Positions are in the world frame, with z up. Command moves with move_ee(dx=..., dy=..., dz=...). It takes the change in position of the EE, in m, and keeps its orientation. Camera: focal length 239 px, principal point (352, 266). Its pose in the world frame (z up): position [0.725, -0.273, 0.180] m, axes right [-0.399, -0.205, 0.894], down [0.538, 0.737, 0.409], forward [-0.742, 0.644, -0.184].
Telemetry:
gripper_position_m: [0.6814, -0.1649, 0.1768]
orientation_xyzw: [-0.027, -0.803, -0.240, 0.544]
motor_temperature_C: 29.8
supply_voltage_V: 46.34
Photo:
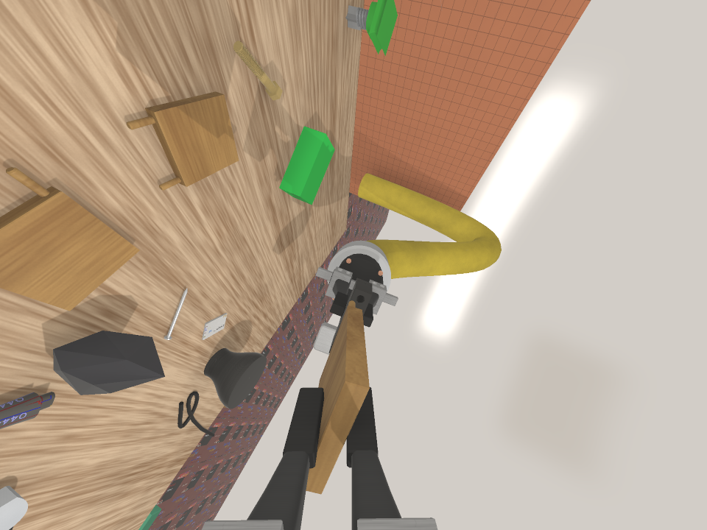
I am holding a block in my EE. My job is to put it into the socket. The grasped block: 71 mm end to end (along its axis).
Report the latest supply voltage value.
46.34 V
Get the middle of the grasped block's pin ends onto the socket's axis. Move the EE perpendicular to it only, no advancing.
move_ee(dx=-0.0007, dy=0.0008, dz=0.0045)
